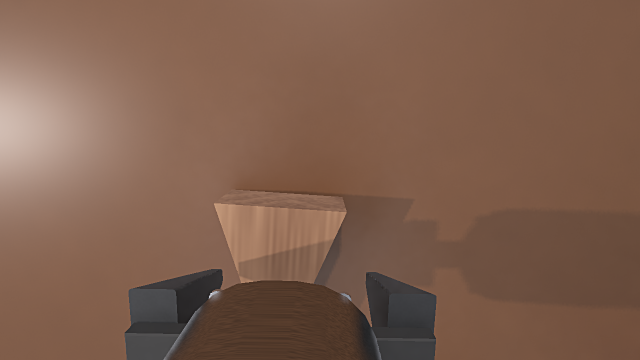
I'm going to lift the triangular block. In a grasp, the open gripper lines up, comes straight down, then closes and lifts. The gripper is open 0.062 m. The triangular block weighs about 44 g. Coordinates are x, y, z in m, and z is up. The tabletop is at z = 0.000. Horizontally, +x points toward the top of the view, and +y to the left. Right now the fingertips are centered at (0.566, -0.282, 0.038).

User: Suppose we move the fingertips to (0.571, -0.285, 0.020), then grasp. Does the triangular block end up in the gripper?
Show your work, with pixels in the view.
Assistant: Open fingertips: (239, 248) and (367, 250)
Their height above the table: 0.020 m
Way in: a finger hits the triangular block at (233, 260).
Answer: No

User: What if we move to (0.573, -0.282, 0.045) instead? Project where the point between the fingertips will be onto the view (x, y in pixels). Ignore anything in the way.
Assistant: (292, 267)

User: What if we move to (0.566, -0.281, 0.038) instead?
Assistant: (291, 277)
